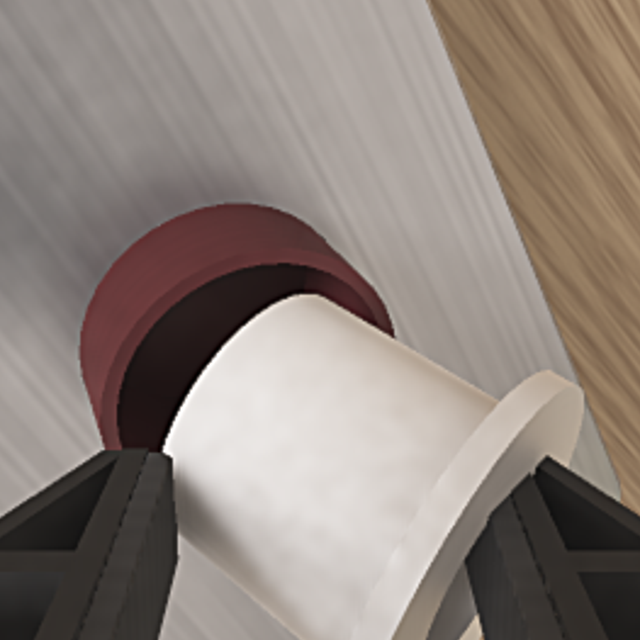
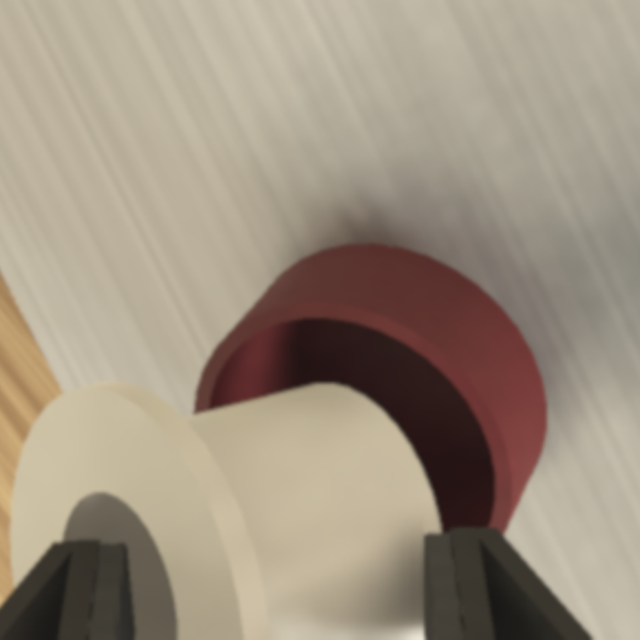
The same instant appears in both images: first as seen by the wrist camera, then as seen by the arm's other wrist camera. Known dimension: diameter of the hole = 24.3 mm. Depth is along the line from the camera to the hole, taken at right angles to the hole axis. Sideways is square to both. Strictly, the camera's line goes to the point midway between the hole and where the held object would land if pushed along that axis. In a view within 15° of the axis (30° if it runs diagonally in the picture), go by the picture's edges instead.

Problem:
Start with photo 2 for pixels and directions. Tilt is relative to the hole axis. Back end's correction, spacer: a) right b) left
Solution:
a
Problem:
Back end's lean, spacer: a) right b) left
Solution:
b
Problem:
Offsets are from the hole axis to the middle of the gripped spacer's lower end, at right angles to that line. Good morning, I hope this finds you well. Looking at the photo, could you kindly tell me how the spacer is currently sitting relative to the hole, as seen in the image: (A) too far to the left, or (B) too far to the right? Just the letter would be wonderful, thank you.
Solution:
B
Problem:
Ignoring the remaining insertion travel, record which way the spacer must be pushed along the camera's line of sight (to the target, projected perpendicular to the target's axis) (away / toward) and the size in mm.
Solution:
Toward, 0.8 mm
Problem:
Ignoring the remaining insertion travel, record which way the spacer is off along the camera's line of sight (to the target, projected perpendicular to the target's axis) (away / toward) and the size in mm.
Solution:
Away, 0.8 mm
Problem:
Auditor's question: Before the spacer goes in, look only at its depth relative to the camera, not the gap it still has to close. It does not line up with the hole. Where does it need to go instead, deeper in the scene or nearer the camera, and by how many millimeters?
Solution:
Nearer the camera, 0.8 mm
